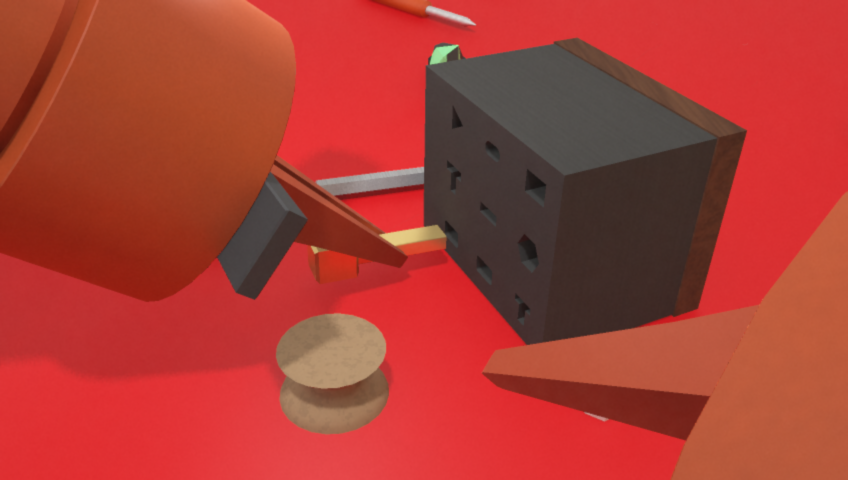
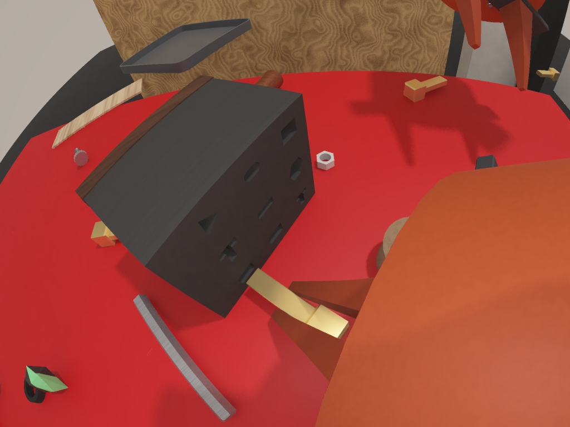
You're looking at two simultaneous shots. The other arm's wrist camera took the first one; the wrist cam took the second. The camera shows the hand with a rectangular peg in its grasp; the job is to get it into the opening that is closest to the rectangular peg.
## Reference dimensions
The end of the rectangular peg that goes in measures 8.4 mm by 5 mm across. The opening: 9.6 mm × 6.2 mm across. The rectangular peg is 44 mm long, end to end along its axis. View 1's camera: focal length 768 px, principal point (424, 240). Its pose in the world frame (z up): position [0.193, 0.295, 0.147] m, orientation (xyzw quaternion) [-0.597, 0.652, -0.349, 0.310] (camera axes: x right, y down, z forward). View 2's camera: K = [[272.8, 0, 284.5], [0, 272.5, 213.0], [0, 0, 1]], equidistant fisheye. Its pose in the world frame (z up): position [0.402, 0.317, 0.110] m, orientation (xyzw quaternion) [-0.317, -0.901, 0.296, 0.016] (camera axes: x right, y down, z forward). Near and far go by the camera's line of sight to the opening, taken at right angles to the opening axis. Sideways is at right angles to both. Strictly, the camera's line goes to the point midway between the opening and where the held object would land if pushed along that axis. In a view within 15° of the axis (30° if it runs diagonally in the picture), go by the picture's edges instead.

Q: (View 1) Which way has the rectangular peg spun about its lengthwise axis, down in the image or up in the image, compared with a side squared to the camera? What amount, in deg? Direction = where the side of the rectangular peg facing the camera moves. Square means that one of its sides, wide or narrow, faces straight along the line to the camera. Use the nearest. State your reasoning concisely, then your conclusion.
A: Across its tip, its midline runs from (440, 243) to (441, 230)
Square to the camera, that would run from (442, 244) to (439, 229)
So it's rolled about 32° down in the image
Answer: 32° down
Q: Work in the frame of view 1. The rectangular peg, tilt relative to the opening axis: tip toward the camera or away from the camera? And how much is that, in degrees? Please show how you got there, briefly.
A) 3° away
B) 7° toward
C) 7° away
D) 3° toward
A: If it were straight, the rectangular peg would be seen about 67° from end-on
It's seen about 70° from end-on
Its tail end leans 70 - 67 = 3° away from the camera, so its tip points toward the camera
Answer: D
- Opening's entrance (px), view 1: (451, 234)
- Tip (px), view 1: (441, 236)
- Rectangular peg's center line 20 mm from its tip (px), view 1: (384, 246)
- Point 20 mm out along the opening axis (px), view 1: (396, 248)
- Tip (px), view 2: (254, 277)
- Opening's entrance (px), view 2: (246, 273)
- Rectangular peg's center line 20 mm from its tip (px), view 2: (290, 303)
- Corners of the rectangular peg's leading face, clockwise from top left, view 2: (258, 267), (261, 271), (249, 286), (245, 283)
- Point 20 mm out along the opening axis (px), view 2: (285, 297)
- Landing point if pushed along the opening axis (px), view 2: (246, 272)
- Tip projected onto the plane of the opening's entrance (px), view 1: (451, 234)
